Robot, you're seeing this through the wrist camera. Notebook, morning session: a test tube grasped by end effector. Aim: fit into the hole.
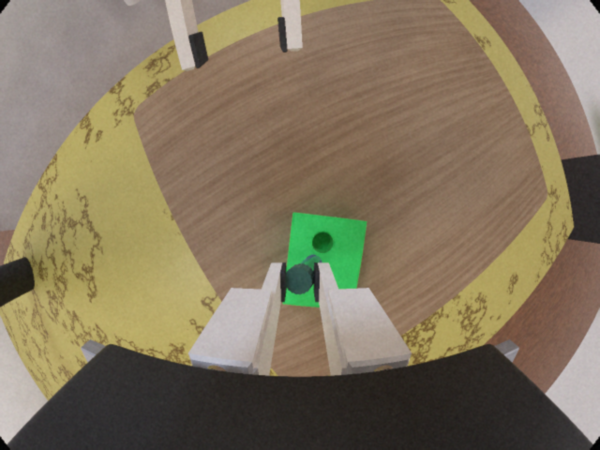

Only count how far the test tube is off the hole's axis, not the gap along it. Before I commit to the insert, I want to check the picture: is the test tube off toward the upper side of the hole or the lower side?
It's off toward the lower side in the picture.
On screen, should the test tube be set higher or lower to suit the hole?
higher
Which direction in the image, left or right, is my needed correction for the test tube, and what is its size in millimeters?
Right, 7 mm
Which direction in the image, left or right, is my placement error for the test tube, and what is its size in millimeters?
Left, 7 mm
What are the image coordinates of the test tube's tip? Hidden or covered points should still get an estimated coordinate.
x=313, y=262
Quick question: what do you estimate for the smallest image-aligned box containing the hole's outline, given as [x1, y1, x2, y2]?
[312, 232, 333, 253]
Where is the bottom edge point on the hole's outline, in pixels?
x=322, y=253
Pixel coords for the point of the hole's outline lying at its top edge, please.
x=323, y=232
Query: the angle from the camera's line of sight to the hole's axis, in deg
11 degrees
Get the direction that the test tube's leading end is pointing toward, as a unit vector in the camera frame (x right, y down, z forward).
[0.26, -0.07, 0.96]
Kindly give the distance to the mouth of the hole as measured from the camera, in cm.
16.2 cm
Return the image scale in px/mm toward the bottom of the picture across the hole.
1.4
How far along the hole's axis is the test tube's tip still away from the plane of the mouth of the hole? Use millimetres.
Hard to tell from nearly end-on: probably 0 to 13 mm. A side view would help.
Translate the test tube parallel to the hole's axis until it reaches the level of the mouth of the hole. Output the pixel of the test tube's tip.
x=312, y=260
